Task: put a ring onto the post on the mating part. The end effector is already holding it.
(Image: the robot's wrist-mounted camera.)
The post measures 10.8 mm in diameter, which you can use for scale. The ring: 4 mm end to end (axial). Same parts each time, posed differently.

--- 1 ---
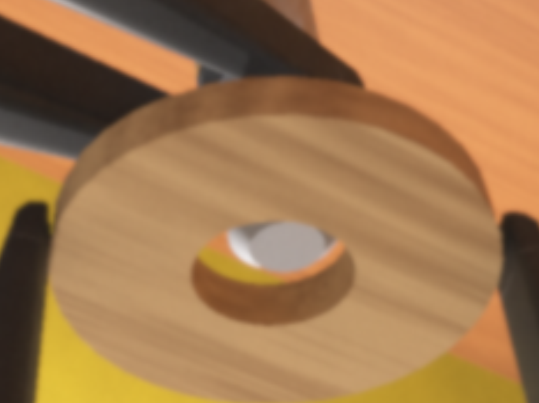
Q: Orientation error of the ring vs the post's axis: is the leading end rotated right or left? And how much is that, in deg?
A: 3° right

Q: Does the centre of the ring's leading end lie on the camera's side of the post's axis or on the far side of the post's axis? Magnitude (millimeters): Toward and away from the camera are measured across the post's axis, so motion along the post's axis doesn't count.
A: 10.1 mm to the camera's side

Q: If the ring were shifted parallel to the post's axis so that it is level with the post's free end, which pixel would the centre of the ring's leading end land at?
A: [261, 176]

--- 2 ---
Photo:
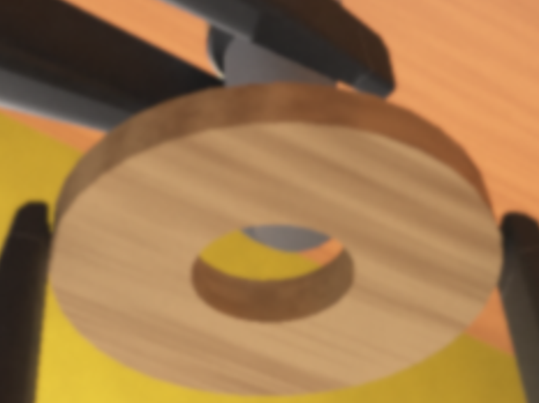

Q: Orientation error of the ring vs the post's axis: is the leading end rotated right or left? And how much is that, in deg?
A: 0°

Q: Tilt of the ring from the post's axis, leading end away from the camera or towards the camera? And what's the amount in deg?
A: 2° towards

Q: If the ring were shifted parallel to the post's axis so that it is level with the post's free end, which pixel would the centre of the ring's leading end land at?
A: [268, 225]

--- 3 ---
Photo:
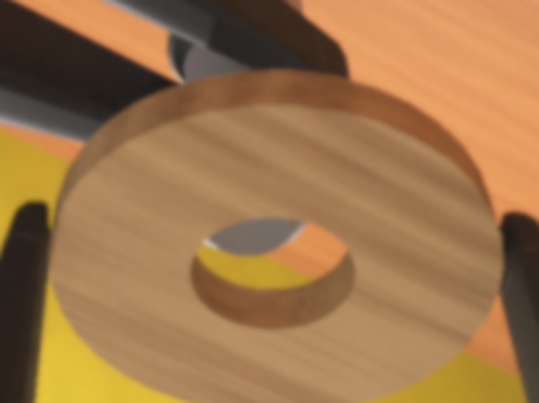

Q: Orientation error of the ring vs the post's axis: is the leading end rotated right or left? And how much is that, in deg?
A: 1° right

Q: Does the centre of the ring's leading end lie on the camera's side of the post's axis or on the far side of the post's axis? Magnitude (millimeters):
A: 0.7 mm to the camera's side

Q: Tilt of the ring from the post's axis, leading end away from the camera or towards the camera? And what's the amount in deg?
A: 3° away

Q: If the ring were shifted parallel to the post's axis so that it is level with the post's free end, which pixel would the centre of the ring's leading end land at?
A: [269, 223]

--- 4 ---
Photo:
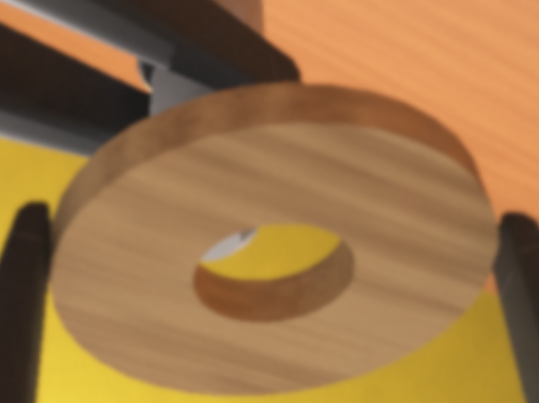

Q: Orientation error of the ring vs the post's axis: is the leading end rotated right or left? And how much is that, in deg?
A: 6° left

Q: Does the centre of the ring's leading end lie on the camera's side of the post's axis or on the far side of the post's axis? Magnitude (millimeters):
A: 10.2 mm to the camera's side

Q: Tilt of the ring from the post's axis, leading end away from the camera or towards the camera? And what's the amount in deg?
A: 1° away

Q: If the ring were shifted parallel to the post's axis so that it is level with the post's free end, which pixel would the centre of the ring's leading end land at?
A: [262, 168]

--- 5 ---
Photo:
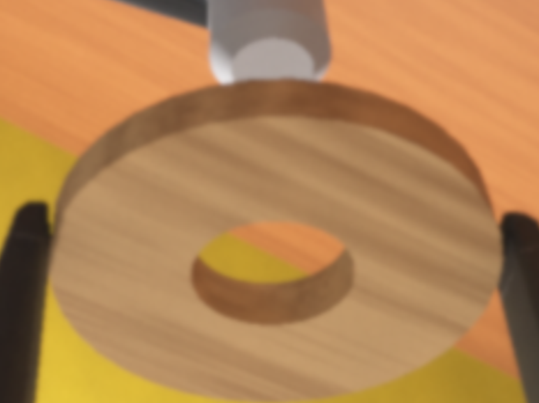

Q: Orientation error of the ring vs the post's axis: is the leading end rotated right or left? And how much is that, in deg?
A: 0°

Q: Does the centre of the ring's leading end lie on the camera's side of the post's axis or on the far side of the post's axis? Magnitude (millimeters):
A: 9.4 mm to the far side

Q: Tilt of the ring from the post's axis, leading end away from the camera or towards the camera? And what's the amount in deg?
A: 1° towards

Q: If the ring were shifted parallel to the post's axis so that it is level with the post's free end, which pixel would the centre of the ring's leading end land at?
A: [262, 146]

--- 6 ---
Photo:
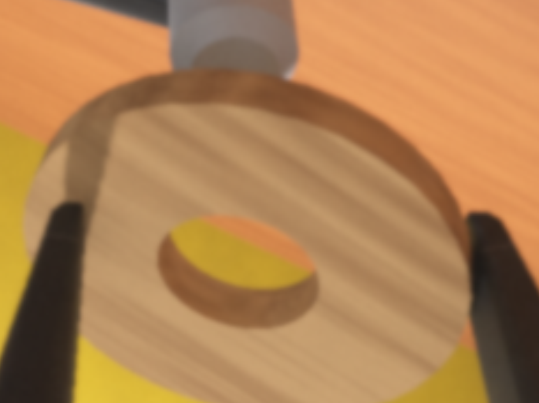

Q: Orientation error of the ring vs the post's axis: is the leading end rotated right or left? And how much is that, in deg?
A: 12° right

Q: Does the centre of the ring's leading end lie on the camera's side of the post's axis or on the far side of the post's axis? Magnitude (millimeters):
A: 14.2 mm to the far side

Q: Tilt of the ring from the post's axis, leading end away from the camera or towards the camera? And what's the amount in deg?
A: 2° away

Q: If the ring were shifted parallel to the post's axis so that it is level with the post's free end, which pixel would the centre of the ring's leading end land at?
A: [243, 189]

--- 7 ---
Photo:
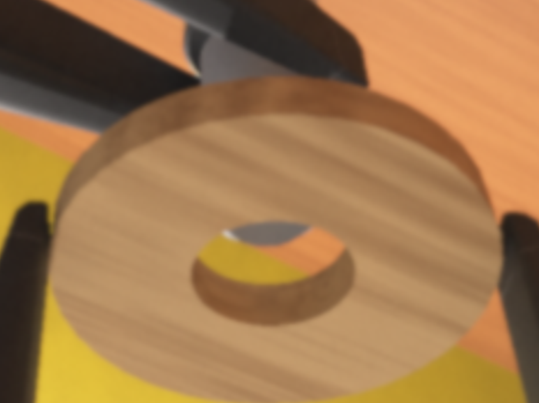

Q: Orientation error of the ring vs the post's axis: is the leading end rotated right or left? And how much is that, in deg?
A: 0°

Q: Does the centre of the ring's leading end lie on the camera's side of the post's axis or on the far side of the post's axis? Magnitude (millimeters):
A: 0.4 mm to the camera's side

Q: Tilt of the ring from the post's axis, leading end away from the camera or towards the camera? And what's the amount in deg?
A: 0°

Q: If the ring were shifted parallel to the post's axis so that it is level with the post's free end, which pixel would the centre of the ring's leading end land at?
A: [267, 216]

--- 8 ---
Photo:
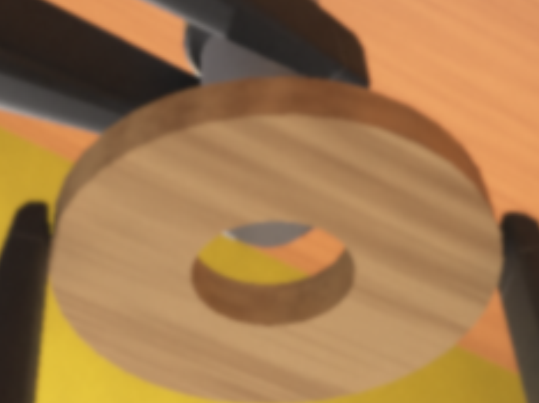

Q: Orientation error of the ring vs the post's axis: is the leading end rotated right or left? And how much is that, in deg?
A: 0°

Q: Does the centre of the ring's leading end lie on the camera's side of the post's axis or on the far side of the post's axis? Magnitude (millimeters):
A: 0.0 mm

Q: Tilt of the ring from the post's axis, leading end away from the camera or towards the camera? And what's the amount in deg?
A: 0°

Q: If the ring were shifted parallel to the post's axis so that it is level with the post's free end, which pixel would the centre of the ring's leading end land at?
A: [268, 220]
